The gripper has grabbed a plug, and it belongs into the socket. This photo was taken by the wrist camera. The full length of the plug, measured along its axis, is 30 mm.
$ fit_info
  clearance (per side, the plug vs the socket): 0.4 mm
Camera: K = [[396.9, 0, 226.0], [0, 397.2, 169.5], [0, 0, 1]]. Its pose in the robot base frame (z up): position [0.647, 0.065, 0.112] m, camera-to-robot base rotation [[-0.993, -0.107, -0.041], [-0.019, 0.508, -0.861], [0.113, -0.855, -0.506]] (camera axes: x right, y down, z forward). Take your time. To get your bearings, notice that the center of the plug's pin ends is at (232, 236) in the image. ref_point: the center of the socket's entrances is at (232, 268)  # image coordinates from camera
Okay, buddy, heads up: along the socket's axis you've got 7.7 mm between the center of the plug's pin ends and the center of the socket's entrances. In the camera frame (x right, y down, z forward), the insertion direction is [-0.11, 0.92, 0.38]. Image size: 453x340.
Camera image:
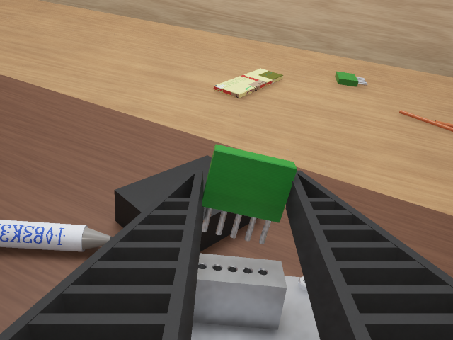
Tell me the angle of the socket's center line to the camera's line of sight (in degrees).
53.9°
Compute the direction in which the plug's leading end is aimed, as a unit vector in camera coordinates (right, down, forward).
[-0.23, 0.90, 0.36]
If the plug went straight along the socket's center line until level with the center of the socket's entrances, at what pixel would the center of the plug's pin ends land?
(230, 255)
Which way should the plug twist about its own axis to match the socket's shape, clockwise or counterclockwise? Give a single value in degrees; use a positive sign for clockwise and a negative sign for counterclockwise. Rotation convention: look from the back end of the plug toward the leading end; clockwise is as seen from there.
0.0
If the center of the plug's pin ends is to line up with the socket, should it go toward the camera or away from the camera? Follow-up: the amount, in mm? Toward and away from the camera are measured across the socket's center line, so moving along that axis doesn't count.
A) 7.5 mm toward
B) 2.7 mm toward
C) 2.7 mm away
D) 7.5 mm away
A
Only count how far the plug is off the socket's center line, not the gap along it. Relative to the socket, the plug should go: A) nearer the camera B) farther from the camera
A
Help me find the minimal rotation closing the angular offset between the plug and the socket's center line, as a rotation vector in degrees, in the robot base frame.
[-1, 7, 1]
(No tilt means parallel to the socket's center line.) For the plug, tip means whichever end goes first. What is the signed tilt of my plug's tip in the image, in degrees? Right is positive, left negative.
-6.9°
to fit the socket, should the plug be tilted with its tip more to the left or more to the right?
right
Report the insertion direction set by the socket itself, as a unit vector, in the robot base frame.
[0.00, 0.14, -0.99]
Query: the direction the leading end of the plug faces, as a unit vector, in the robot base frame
[0.12, 0.15, -0.98]
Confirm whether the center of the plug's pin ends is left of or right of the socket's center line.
left
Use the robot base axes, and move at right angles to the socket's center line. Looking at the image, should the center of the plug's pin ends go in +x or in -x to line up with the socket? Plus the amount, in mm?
-x, 0.7 mm
